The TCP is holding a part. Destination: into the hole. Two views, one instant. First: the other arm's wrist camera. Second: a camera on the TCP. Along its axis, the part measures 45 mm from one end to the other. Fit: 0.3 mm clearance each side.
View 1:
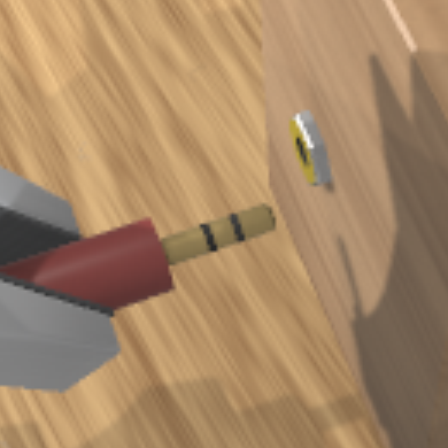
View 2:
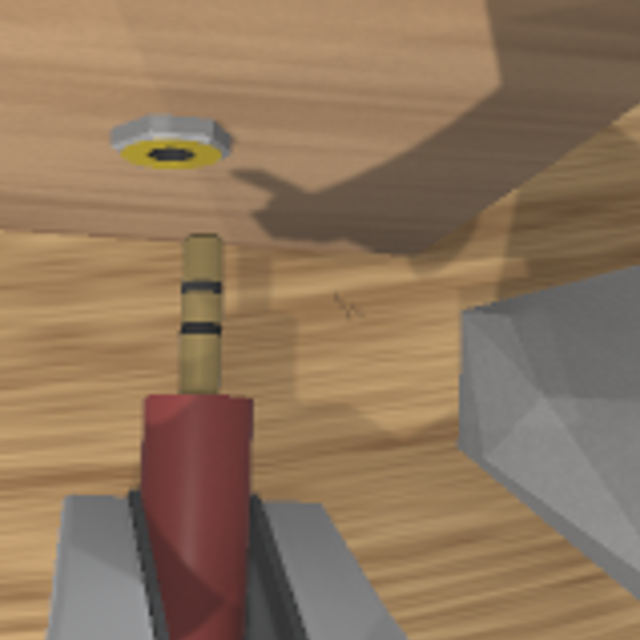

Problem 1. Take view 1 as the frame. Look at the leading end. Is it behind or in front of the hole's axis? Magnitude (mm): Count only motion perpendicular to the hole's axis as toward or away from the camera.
behind, 2.8 mm
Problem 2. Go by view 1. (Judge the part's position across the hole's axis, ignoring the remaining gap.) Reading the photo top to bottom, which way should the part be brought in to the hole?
Toward the top
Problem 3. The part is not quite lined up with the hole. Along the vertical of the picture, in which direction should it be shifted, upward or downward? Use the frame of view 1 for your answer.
Upward
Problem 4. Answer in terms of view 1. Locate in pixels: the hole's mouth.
[302, 151]
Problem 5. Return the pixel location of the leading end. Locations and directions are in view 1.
[272, 215]
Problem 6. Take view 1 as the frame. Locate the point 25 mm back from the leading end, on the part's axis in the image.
[74, 283]
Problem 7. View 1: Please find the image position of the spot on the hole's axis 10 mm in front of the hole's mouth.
[222, 177]
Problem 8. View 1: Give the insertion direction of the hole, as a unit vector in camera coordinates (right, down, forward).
[0.93, -0.29, 0.24]
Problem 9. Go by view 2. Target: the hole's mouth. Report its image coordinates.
[171, 154]
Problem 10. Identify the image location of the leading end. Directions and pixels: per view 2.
[203, 235]
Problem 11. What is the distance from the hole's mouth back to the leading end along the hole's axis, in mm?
5.3 mm
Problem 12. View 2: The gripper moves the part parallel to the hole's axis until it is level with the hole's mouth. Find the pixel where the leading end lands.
[205, 175]
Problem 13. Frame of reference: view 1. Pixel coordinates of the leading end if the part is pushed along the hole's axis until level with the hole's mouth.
[314, 201]
